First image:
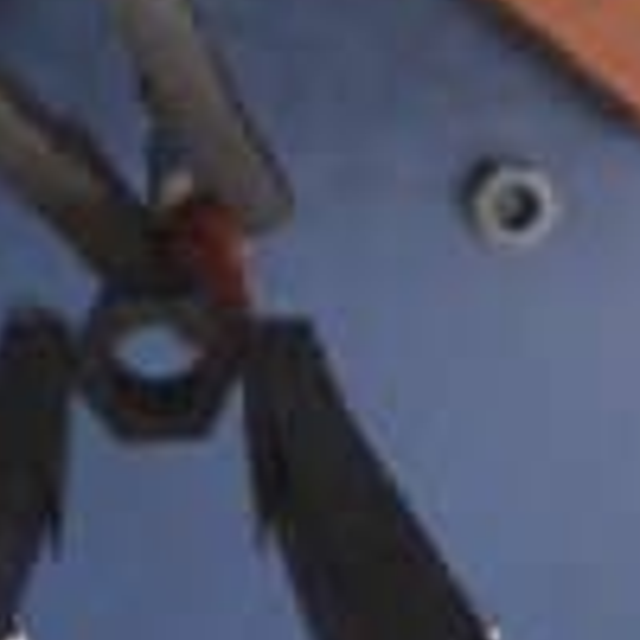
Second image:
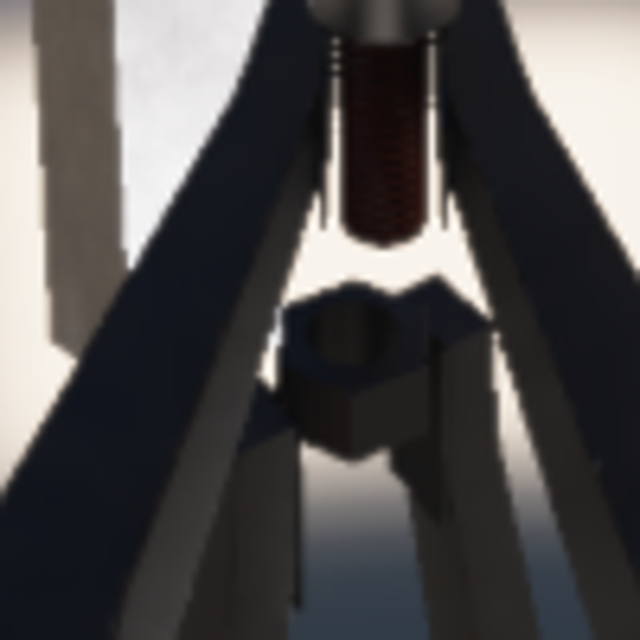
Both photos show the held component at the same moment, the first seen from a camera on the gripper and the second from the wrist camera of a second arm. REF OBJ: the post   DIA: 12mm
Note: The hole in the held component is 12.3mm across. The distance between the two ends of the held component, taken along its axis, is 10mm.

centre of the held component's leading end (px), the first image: (158, 334)
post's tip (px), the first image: (211, 319)
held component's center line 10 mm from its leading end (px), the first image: (157, 372)
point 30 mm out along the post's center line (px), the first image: (221, 444)
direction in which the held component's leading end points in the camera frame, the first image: [-0.01, -0.24, 0.97]
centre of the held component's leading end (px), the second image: (353, 331)
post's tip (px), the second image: (383, 221)
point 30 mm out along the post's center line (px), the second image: (383, 410)
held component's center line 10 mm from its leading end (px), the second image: (353, 398)
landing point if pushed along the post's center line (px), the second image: (352, 259)
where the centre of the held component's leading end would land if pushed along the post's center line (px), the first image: (158, 294)
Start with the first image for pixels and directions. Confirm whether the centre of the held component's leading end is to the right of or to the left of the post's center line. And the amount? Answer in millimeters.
left, 7.2 mm
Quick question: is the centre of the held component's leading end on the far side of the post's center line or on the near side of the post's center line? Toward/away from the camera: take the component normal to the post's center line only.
near side
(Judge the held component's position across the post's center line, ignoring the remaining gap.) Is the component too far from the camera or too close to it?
Too close to the camera, by 4.2 mm.
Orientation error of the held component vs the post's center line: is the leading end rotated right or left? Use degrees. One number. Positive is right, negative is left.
+1.0
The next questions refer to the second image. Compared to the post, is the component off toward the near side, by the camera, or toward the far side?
Toward the near side, 7.3 mm.
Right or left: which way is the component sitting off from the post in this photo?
left
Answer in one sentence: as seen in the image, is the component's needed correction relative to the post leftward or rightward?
Its needed correction is rightward.
